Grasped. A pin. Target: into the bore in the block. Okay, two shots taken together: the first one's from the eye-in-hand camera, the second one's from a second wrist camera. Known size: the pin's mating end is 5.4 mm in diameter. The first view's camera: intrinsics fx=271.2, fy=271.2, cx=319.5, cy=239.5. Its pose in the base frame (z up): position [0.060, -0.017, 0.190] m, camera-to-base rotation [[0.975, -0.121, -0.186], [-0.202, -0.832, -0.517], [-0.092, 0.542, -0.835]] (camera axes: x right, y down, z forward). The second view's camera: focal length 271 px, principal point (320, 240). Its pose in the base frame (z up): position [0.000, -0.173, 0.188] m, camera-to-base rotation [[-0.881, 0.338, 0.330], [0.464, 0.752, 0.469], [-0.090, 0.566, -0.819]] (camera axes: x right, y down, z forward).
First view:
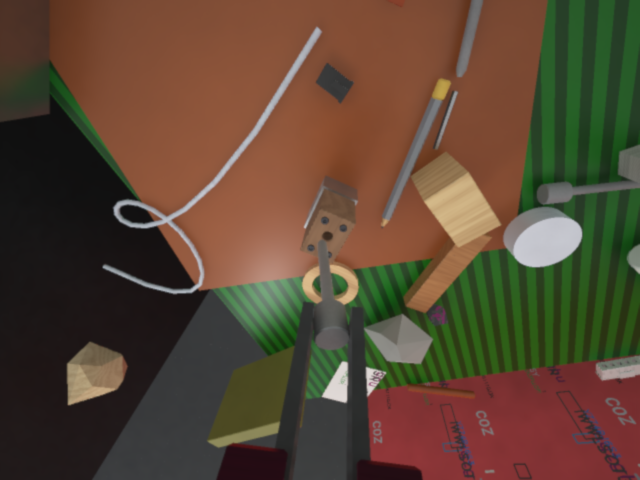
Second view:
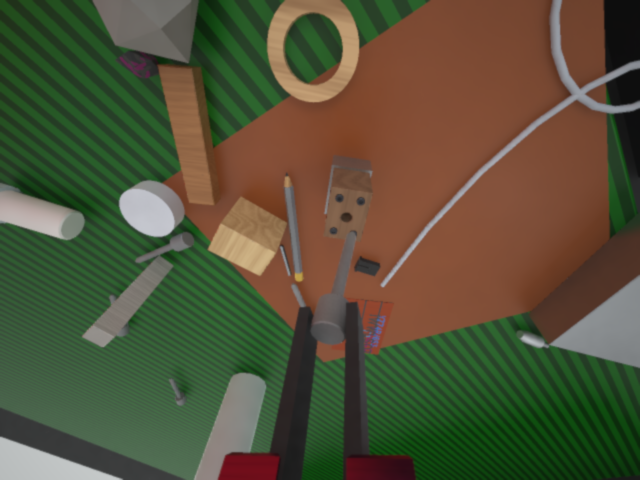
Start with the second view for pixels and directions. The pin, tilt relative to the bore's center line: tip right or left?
Right
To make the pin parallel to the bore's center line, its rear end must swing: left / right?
Right
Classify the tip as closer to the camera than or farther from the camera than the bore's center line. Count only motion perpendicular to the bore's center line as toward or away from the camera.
Farther
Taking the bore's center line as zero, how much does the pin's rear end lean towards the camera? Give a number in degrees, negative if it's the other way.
-1
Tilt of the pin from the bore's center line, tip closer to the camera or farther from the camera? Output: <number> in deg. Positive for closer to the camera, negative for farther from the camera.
1
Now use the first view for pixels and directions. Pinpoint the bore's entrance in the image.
(327, 236)
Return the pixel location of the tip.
(321, 241)
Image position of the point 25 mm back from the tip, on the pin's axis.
(324, 269)
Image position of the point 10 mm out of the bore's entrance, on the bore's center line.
(326, 245)
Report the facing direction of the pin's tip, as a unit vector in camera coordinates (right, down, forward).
[-0.05, -0.55, 0.83]
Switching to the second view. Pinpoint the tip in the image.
(352, 233)
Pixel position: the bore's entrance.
(346, 218)
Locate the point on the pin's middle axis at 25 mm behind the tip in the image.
(344, 262)
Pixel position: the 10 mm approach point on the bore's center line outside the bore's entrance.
(346, 227)
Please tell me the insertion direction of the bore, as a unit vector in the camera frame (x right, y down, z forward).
[0.09, -0.57, 0.82]
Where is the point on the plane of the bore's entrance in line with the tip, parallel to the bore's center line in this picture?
(352, 222)
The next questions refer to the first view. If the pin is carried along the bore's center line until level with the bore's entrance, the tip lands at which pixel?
(323, 230)
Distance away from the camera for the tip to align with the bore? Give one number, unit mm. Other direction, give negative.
4
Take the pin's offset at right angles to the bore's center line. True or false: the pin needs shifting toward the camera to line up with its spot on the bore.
False
